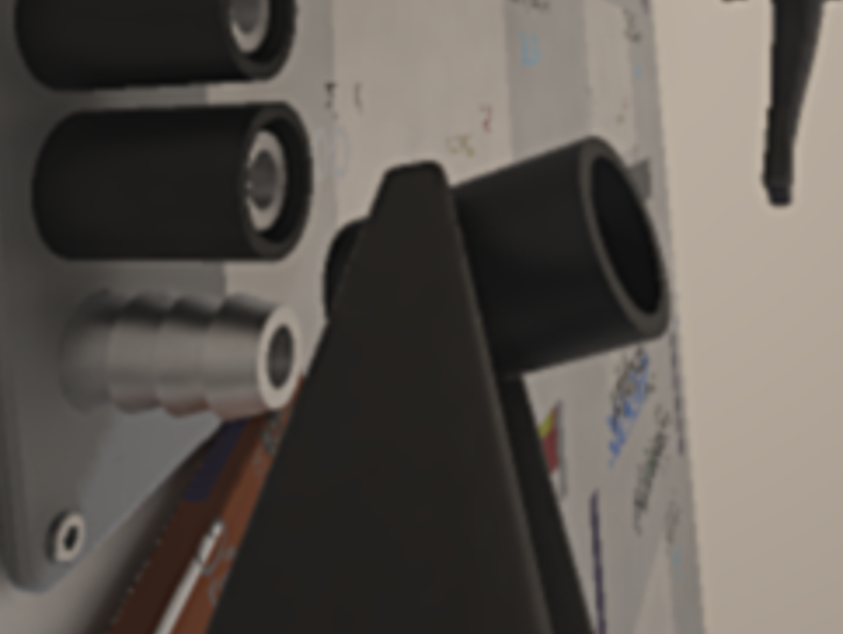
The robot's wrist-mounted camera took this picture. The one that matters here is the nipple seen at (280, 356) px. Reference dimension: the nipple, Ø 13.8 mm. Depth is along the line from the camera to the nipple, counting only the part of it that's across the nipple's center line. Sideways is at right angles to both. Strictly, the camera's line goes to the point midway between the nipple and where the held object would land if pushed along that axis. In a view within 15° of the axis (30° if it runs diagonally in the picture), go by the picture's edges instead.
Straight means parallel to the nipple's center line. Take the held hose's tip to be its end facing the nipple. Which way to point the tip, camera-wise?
Toward the camera.

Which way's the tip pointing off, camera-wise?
Away from the camera.

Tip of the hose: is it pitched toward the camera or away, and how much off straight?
Away, 11°

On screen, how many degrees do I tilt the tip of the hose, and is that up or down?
15°, up

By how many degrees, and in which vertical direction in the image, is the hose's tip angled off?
15° down

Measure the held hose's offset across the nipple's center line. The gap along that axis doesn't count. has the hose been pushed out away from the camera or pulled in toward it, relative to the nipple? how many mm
pulled in toward the camera, 14.9 mm

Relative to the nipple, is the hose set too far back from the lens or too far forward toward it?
Too far forward toward the lens, 14.9 mm.

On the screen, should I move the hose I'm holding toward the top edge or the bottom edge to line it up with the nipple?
bottom

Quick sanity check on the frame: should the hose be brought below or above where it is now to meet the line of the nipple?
Below
